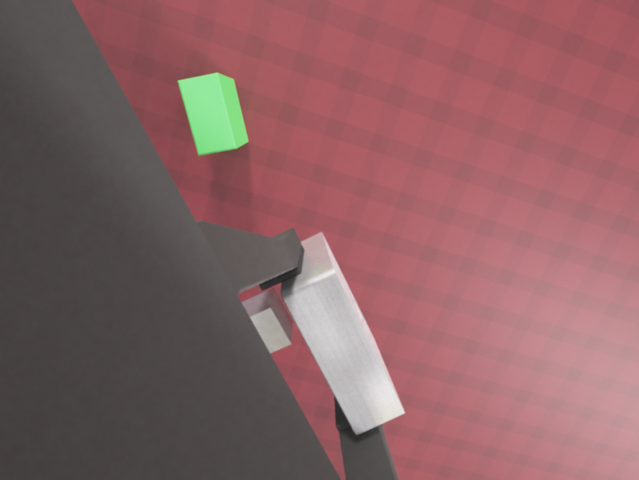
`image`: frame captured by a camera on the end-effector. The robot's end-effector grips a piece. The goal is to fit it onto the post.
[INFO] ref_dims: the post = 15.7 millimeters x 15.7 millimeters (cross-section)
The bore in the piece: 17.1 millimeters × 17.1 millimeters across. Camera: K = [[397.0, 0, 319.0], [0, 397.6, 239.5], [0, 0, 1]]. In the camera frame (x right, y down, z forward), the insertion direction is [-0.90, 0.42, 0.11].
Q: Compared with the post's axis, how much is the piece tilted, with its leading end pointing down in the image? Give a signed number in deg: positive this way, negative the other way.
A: +2
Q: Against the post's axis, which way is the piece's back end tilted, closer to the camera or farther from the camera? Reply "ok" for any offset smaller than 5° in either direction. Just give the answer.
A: ok
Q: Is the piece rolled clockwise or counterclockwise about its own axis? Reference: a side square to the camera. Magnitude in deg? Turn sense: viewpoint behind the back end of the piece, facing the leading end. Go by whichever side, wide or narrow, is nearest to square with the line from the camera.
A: counterclockwise, 24°
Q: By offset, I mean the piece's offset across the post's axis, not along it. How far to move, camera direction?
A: 3.8 mm away from the camera.
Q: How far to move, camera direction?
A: 3.8 mm away from the camera.
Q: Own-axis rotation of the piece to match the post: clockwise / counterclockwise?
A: counterclockwise
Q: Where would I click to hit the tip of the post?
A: (282, 314)
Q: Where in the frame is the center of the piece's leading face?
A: (315, 330)
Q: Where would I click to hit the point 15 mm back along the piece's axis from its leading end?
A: (355, 311)
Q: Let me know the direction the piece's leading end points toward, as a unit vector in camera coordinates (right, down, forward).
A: [-0.90, 0.43, 0.04]
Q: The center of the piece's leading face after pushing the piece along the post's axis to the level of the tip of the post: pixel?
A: (290, 341)
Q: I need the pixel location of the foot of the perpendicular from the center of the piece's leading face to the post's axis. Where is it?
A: (307, 303)
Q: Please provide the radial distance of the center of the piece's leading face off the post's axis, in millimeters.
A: 10.4 mm
